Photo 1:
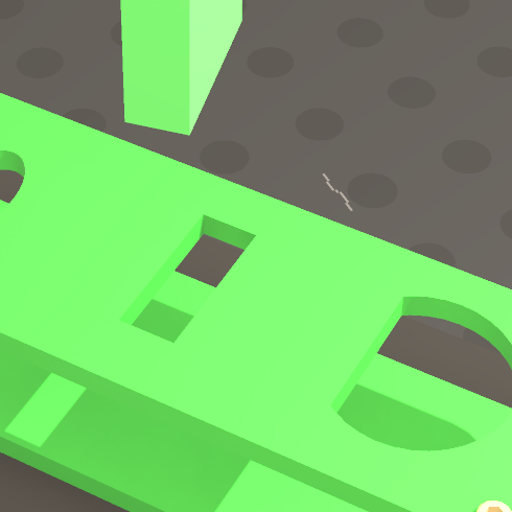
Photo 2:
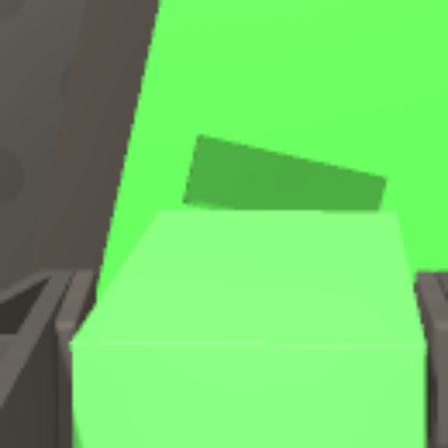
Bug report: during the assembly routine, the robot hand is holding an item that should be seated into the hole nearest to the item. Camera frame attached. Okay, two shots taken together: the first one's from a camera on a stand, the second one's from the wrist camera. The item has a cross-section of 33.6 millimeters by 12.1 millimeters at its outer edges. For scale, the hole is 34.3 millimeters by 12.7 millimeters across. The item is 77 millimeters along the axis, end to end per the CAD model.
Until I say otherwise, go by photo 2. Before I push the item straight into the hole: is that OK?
No. Turn the item 13° clockwise, as seen from its back end. Then push it straight in.
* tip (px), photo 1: (184, 70)
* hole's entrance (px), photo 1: (189, 276)
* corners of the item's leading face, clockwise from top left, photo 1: (180, 9), (241, 21), (189, 135), (124, 122)
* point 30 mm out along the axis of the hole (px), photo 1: (186, 170)
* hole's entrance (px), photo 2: (284, 190)
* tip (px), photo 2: (277, 252)
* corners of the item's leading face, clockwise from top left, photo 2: (159, 209), (395, 211), (395, 294), (160, 292)
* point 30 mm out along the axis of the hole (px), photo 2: (281, 221)
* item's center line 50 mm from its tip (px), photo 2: (261, 336)
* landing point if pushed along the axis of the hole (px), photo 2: (284, 190)
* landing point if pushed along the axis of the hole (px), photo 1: (189, 276)
